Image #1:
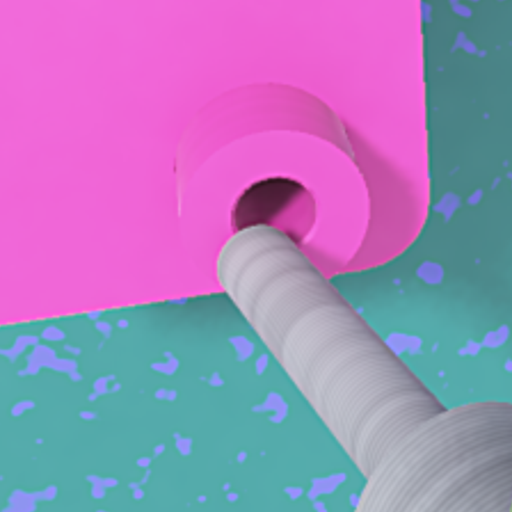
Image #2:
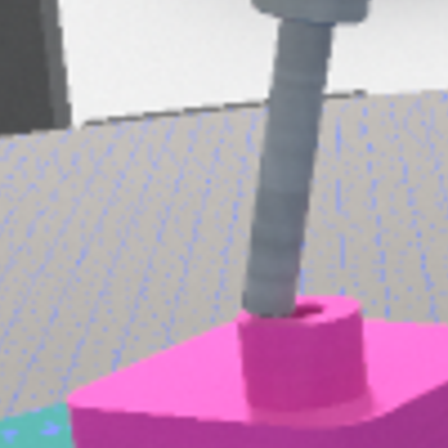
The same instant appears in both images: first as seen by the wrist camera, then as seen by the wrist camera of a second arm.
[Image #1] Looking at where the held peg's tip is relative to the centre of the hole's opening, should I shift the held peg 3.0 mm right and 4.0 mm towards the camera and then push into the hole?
No. Tilt the held peg's tail end 14 deg left and 2 deg away from the camera, pivoting on its tip. Then make that move, and guide it straight in.
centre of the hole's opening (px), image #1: (276, 216)
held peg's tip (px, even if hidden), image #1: (254, 260)
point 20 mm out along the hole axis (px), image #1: (298, 317)
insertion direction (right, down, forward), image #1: [-0.30, -0.38, 0.88]
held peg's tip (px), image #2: (267, 310)
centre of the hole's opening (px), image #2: (298, 310)
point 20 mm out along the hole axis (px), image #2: (285, 182)
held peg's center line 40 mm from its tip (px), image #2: (302, 54)
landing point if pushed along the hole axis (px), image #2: (268, 317)
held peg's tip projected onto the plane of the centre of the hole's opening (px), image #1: (253, 256)
